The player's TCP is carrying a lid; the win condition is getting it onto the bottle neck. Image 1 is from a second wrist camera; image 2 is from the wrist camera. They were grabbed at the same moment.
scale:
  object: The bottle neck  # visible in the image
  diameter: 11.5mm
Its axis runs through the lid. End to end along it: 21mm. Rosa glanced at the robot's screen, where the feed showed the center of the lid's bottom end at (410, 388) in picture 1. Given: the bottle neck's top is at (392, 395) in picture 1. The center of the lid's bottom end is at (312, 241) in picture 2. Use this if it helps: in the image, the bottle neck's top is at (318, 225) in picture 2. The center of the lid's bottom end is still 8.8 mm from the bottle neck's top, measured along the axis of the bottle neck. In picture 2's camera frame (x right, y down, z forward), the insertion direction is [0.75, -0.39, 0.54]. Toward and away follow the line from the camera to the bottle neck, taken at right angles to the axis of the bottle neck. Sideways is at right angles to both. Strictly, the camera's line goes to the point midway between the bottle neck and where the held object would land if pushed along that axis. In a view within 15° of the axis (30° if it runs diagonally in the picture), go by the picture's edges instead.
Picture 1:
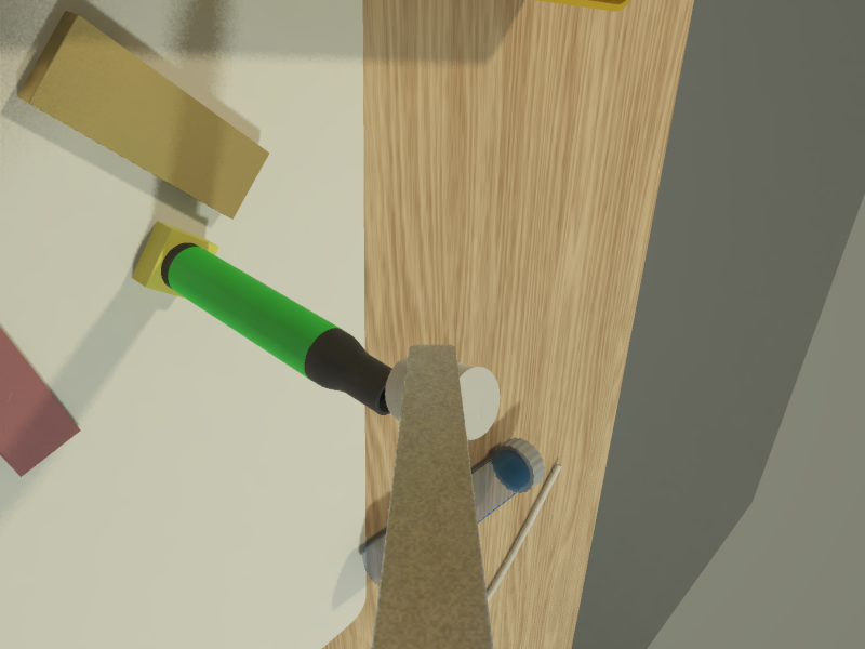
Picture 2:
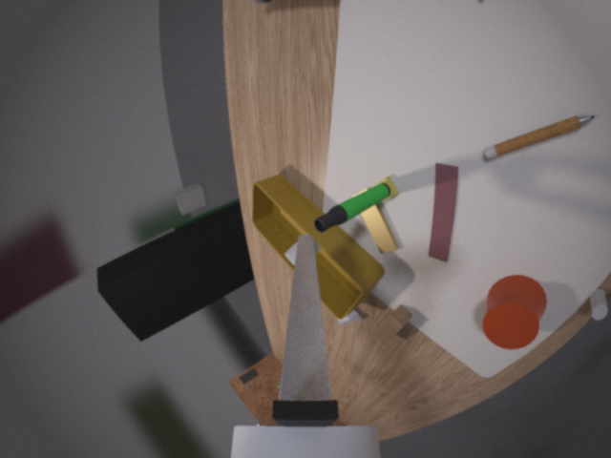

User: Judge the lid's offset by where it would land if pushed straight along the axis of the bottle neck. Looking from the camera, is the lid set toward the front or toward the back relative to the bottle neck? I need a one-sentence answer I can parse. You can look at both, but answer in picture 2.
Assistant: It is set toward the back.

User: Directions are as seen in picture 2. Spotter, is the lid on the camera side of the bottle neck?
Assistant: No

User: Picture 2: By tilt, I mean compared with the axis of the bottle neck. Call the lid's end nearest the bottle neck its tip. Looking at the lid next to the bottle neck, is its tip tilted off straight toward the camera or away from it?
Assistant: Its tip is tilted off toward the camera.

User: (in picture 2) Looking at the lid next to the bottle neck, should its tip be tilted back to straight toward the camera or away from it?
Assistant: Its tip should be tilted back away from the camera.

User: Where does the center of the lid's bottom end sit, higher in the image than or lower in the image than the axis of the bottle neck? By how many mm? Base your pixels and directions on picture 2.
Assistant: lower, 8.1 mm

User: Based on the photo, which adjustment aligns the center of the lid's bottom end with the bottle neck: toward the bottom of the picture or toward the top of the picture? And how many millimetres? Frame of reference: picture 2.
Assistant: up, 8.1 mm

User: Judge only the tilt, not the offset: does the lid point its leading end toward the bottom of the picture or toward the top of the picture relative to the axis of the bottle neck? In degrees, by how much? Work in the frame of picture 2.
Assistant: up, 14°

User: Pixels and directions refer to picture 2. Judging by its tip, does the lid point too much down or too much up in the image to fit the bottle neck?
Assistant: up
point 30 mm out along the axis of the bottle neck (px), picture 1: (486, 453)
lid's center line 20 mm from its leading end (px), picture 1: (472, 402)
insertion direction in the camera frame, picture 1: [-0.75, -0.39, 0.54]
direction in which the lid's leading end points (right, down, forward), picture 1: [-0.69, -0.09, 0.72]
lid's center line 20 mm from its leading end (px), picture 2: (293, 260)
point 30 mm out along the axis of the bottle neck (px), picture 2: (287, 242)
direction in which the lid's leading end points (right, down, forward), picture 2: [0.69, -0.66, 0.30]
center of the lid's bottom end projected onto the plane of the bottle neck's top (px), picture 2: (320, 236)
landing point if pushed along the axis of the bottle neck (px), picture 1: (383, 372)

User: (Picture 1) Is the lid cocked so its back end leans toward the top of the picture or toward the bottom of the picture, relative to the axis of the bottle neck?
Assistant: up
